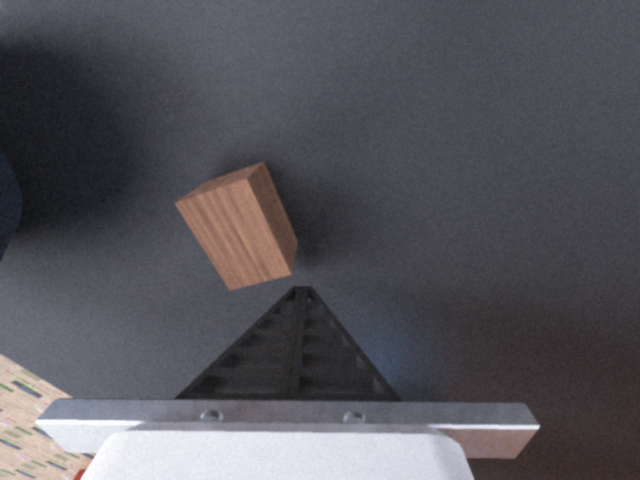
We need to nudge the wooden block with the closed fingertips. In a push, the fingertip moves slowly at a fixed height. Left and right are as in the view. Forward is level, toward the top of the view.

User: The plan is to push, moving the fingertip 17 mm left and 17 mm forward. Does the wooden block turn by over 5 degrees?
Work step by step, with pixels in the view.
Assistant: The push goes from (302, 289) to (260, 258).
In the view, it goes mostly left.
The center of mass is at (247, 225).
The push's line passes below the center of mass.
Pushing left, below the center of mass, turns it clockwise.
Answer: Yes.

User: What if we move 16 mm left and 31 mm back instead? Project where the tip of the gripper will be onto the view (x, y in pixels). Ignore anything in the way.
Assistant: (273, 335)

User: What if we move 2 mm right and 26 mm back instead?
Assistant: (307, 329)
